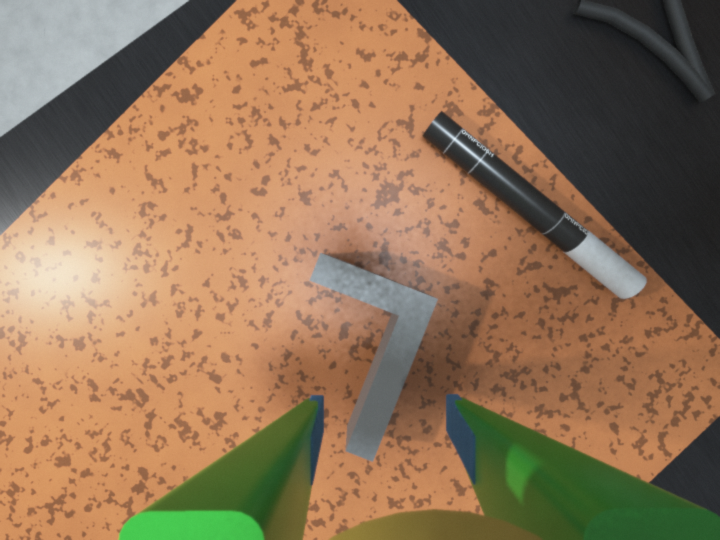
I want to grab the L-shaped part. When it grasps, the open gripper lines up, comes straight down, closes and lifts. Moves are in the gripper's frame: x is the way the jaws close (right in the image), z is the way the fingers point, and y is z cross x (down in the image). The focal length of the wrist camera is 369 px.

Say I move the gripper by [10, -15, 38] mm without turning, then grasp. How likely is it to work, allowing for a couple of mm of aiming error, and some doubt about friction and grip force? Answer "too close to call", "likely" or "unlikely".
likely
